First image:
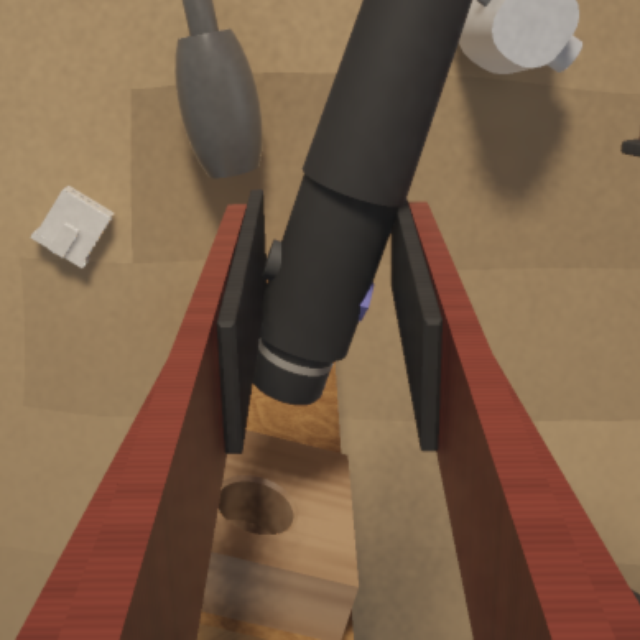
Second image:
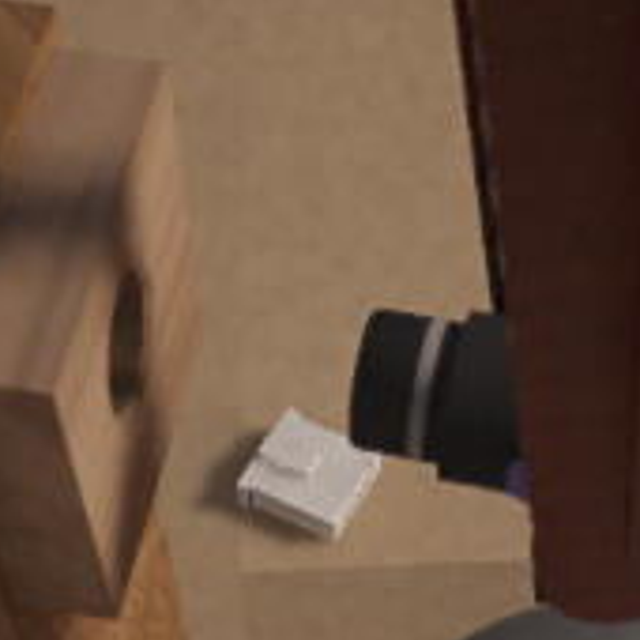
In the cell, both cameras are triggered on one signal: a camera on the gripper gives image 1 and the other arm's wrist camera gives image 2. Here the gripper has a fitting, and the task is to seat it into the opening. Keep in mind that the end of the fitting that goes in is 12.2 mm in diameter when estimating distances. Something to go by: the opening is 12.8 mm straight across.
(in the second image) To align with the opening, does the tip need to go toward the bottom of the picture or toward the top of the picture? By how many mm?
0 mm
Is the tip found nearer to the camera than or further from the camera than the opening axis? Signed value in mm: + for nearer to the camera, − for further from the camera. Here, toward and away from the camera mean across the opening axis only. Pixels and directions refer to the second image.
-2
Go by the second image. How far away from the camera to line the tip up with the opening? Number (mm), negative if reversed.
-2
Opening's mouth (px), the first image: (256, 503)
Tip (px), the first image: (284, 384)
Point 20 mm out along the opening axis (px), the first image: (289, 393)
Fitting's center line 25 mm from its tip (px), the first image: (334, 240)
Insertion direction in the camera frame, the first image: [-0.27, 0.95, 0.17]
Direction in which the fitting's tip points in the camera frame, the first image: [-0.31, 0.93, 0.17]
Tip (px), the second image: (363, 378)
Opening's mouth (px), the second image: (131, 342)
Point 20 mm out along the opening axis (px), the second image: (354, 376)
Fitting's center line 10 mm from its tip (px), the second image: (475, 399)
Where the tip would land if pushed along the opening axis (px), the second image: (135, 343)
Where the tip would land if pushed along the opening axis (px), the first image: (251, 497)
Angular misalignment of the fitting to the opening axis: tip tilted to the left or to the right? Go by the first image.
Left
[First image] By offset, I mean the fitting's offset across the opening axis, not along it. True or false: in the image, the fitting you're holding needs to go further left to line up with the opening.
False
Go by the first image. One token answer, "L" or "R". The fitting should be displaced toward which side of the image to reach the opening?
R
